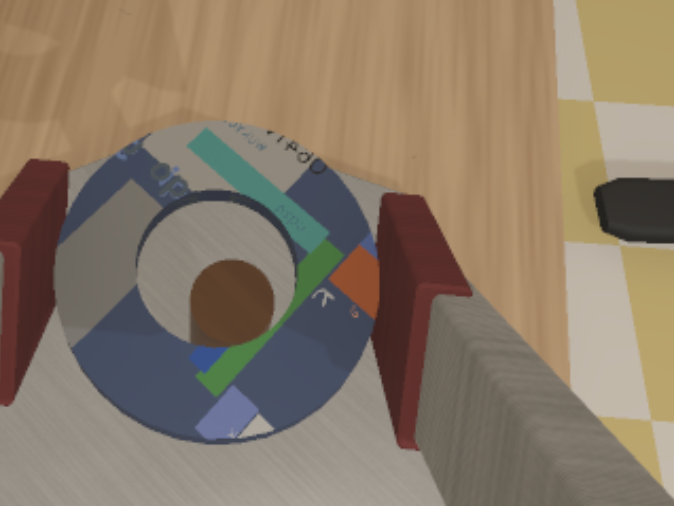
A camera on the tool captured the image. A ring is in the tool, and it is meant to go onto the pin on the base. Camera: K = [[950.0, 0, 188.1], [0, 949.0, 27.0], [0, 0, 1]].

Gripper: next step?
It's lined up and straight, so guide it straight on.
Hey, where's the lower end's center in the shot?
(215, 274)
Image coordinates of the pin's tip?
(232, 300)
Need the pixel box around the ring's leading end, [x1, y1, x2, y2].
[57, 134, 374, 443]
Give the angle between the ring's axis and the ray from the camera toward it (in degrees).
19°
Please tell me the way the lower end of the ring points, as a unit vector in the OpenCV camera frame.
[0.00, 0.55, 0.84]
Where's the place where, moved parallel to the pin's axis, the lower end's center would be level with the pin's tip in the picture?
(214, 297)
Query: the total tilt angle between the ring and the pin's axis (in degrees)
0°
